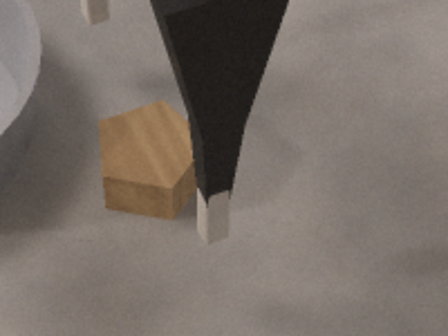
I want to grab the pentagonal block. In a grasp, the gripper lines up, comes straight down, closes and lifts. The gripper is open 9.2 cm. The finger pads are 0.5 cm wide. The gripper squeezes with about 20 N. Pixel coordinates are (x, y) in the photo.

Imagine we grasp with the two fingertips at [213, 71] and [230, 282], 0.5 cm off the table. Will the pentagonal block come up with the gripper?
No.
